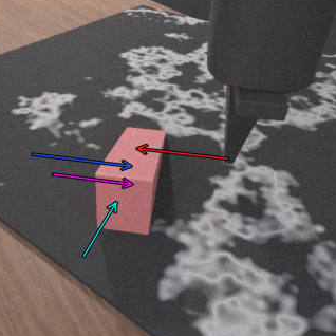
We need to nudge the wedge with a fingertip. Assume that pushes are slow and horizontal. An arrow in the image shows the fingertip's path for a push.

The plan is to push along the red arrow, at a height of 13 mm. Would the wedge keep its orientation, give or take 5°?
No.
